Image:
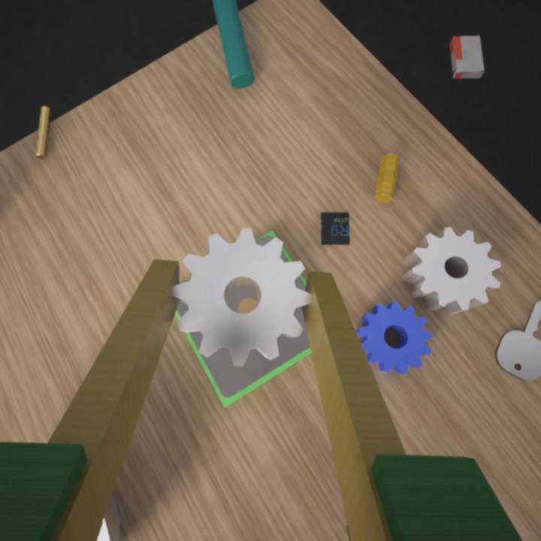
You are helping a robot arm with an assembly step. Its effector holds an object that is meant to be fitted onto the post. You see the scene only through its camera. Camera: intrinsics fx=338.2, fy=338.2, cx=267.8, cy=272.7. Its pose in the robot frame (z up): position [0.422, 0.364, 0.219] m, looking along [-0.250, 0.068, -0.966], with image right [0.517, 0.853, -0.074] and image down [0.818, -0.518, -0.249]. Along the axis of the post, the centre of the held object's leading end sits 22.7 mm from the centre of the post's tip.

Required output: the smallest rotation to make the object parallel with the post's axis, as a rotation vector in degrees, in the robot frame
[6, -8, 0]
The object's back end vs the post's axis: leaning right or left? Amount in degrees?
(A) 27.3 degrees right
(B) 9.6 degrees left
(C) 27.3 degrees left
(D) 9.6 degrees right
D
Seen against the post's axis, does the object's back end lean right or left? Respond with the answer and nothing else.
Right
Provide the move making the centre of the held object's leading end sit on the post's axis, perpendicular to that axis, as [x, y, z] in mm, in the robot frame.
[0.1, -0.1, 0.0]
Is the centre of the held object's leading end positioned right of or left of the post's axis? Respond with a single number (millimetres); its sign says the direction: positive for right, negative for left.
0.0
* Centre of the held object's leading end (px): [241, 301]
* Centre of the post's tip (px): [248, 309]
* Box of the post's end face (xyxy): [237, 298, 259, 320]
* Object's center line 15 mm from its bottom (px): [242, 296]
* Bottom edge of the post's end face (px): [248, 320]
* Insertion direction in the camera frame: [0.07, 0.25, 0.97]
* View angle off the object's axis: 6.4 degrees
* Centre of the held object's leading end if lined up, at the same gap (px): [241, 301]
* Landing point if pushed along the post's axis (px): [248, 308]
